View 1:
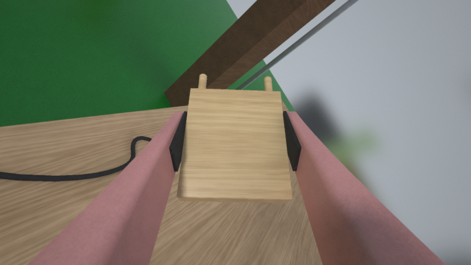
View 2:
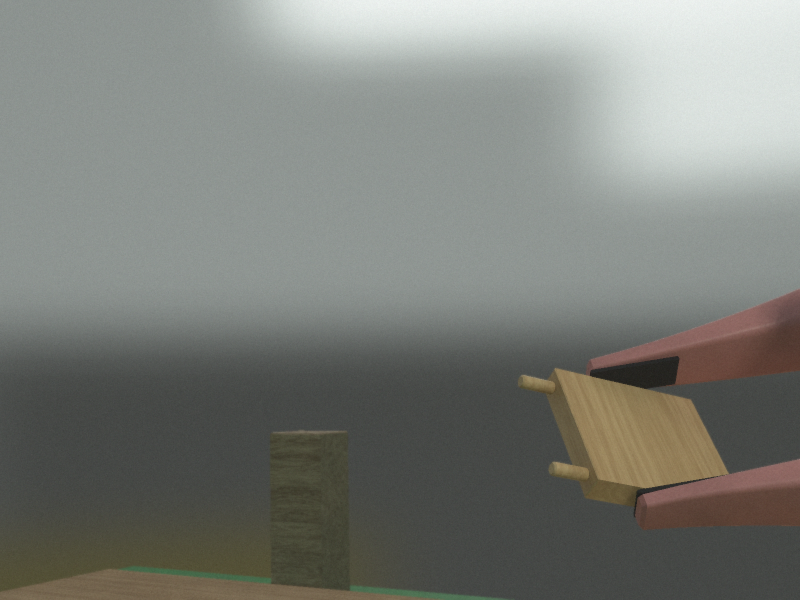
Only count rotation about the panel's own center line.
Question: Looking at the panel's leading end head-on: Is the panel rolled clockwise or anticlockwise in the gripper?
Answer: Anticlockwise
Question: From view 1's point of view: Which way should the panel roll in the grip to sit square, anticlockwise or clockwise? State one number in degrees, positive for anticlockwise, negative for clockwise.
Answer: 2.8
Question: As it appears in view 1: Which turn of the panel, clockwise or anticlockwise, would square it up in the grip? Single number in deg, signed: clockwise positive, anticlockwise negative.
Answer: -2.8
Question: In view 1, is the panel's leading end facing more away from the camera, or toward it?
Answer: Away
